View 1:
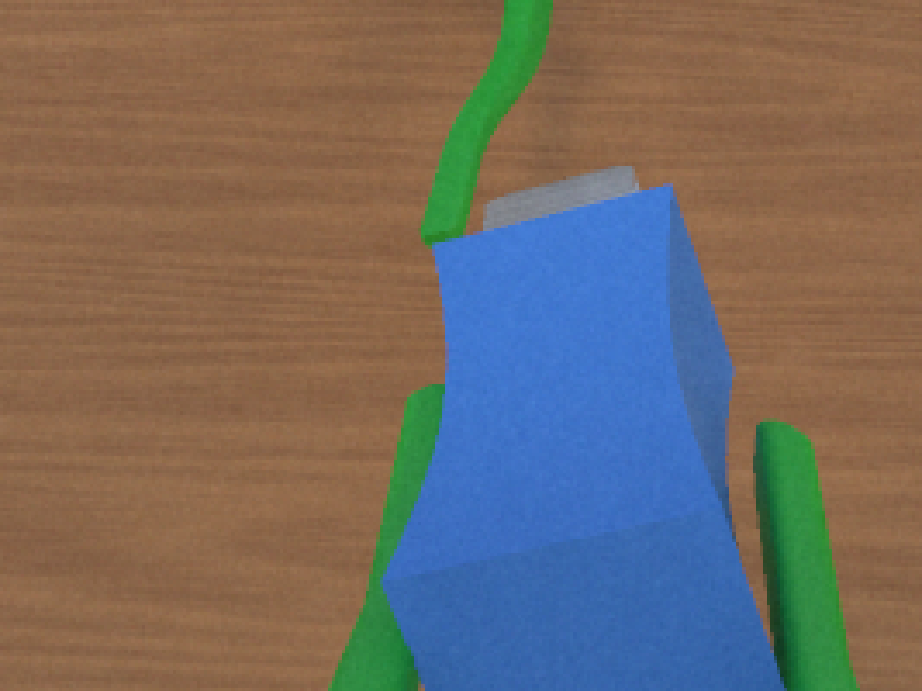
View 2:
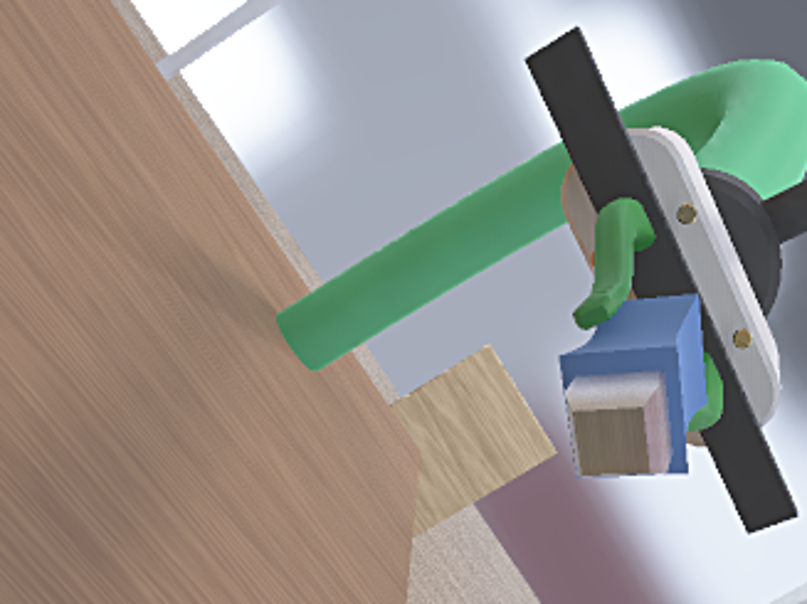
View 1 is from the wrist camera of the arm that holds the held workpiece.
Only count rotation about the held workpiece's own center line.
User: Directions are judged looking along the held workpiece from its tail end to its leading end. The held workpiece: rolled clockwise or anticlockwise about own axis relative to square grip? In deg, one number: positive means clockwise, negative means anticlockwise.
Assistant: -20

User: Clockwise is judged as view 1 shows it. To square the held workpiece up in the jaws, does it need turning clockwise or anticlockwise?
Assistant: Clockwise

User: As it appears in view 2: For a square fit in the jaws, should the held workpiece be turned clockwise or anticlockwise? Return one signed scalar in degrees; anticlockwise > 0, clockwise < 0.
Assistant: 20
